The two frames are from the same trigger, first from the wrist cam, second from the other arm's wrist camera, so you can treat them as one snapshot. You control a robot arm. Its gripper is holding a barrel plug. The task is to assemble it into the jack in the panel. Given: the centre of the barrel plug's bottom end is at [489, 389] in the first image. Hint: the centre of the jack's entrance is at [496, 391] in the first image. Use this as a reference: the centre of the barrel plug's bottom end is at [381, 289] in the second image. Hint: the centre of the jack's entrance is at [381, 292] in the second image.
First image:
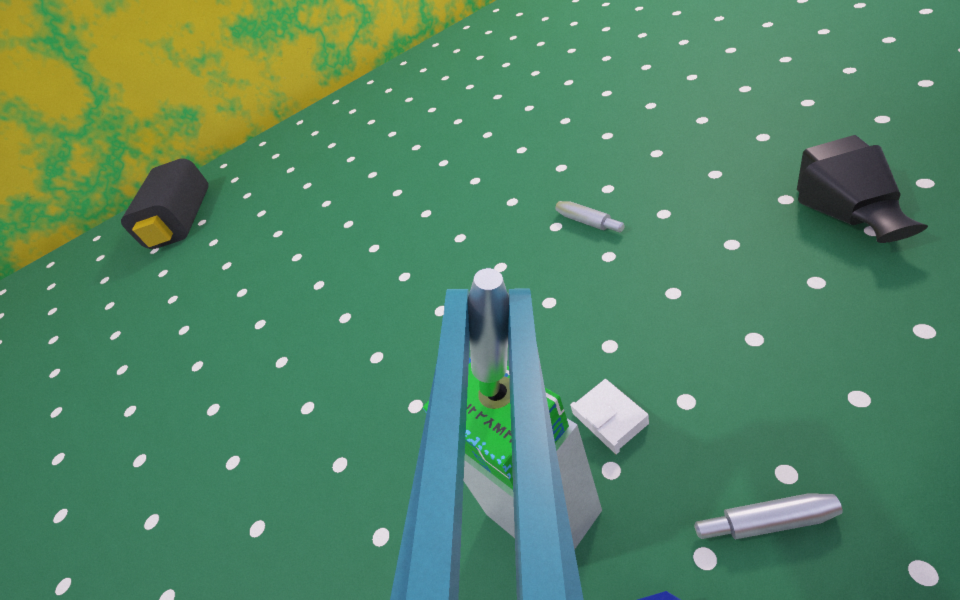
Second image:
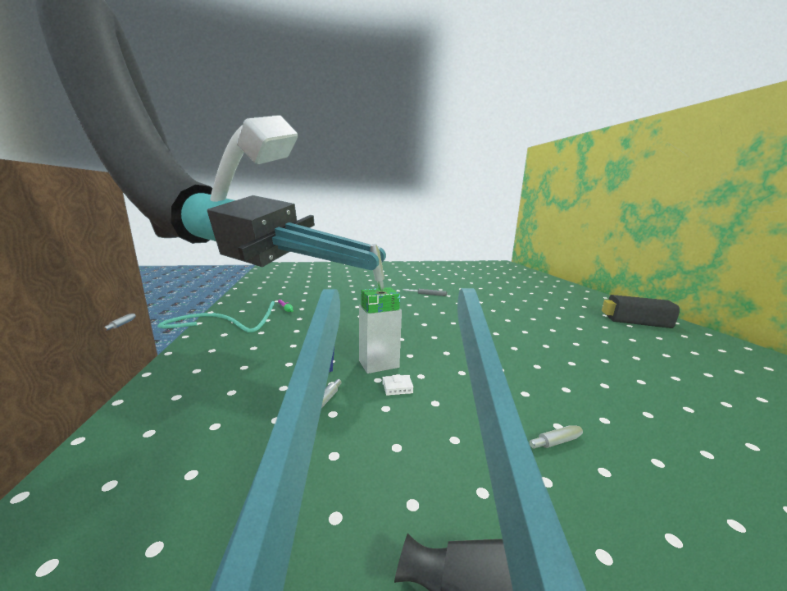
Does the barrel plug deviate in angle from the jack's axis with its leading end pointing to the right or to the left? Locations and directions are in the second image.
Right
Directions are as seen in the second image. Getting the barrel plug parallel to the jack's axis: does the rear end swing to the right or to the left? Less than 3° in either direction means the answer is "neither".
Right
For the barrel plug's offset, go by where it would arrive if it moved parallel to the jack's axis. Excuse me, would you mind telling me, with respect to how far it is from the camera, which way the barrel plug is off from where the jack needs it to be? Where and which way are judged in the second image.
Too far from the camera
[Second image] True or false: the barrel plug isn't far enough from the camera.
False
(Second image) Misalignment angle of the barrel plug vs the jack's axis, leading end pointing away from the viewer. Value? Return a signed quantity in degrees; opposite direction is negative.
12
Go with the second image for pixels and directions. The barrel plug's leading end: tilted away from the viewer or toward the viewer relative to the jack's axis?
Away
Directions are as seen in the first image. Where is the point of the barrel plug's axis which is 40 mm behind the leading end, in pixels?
[488, 294]
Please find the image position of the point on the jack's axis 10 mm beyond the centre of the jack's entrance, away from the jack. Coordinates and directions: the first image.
[487, 371]
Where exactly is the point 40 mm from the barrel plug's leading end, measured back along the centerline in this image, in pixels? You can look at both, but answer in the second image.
[374, 250]
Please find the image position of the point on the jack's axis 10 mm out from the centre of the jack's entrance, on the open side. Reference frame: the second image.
[381, 282]
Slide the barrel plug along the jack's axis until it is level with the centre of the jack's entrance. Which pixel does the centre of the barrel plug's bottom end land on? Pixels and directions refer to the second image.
[381, 292]
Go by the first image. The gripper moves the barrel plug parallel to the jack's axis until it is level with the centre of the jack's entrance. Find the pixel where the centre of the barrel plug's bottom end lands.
[492, 395]
